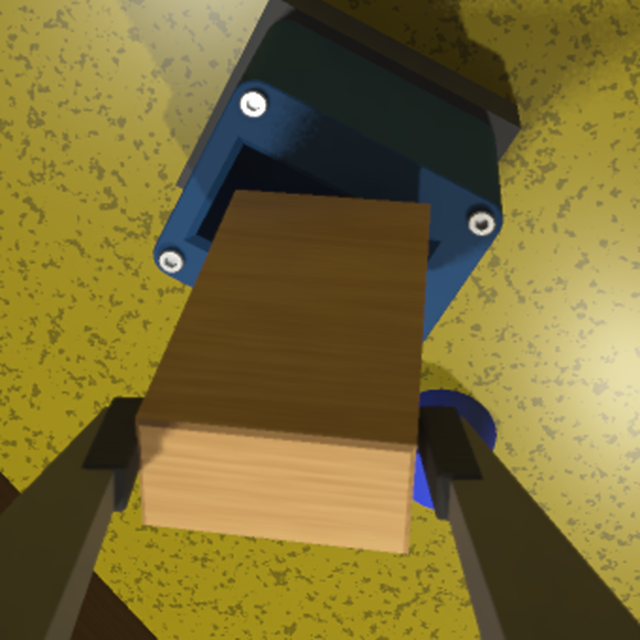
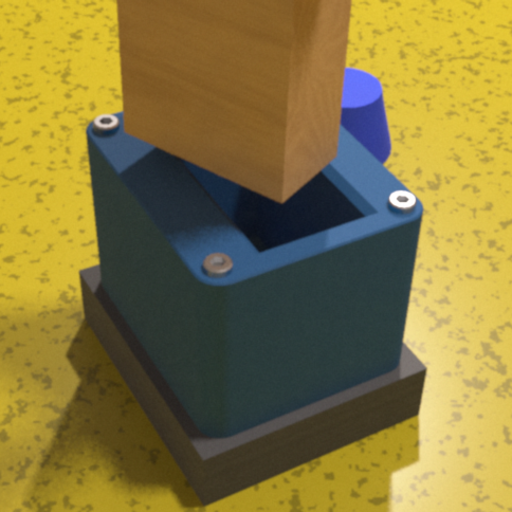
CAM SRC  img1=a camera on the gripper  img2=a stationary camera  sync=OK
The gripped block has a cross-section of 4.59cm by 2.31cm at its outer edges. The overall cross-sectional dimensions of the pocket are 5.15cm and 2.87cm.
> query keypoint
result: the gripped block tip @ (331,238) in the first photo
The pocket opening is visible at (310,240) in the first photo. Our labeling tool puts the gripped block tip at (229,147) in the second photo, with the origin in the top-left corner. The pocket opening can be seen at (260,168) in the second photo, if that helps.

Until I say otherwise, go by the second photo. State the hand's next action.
Twist the gripped block 26° clockwise, as seen from its tail end. Move the gripped block 7 mm right. Then guide it straight in.
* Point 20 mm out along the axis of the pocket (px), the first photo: (299,281)
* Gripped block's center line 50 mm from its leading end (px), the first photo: (303,358)
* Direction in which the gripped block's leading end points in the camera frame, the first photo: [0.14, -0.43, 0.89]
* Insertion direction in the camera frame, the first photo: [0.13, -0.42, 0.90]
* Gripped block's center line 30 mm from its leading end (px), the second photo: (231,33)
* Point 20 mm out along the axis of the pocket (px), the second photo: (261,97)
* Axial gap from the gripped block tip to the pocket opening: 6 mm
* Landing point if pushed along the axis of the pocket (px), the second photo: (229,169)
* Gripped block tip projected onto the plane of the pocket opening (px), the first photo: (334,226)
